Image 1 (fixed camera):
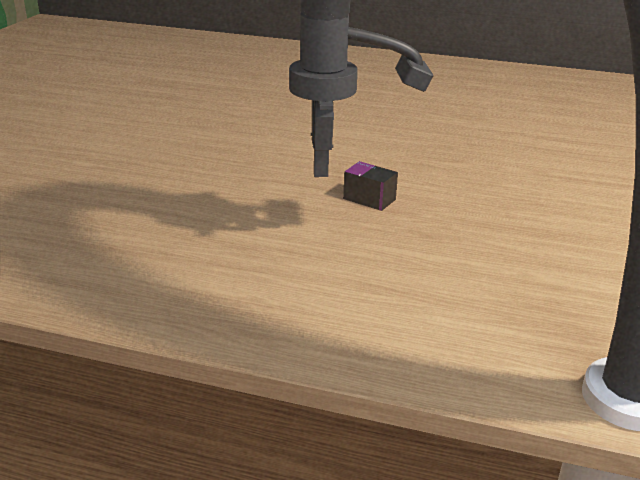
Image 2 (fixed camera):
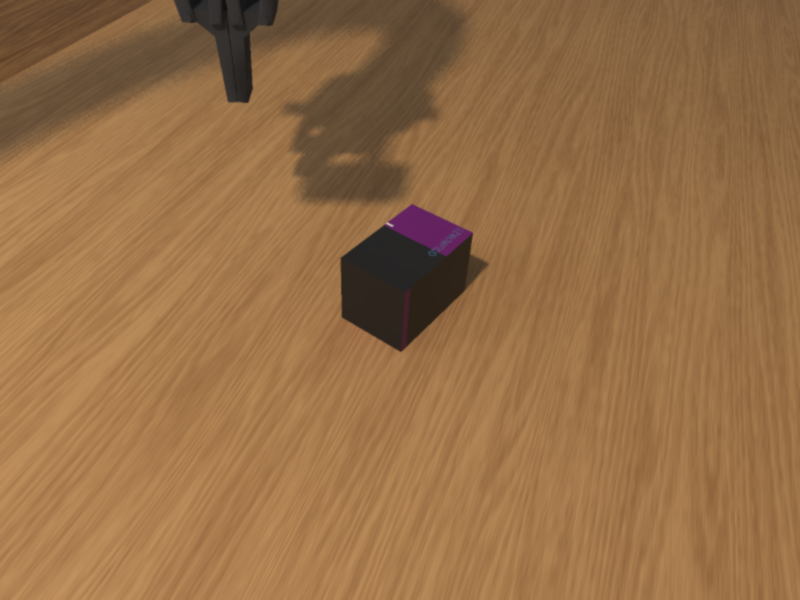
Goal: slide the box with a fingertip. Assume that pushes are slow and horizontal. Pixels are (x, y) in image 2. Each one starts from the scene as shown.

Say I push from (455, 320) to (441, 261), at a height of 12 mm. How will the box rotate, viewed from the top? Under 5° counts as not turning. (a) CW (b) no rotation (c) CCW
c

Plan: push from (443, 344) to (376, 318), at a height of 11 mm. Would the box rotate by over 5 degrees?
Yes.

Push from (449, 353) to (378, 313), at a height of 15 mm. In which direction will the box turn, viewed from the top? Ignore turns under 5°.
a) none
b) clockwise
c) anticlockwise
b

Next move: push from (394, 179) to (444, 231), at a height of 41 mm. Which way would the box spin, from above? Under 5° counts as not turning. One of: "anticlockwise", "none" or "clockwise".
clockwise

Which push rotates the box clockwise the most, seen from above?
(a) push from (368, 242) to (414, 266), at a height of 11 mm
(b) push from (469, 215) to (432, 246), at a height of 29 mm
(a)

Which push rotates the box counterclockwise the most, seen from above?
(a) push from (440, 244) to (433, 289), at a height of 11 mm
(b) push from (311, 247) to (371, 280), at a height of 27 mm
(b)

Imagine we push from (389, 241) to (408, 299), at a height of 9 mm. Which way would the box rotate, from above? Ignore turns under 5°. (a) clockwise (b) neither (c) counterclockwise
a
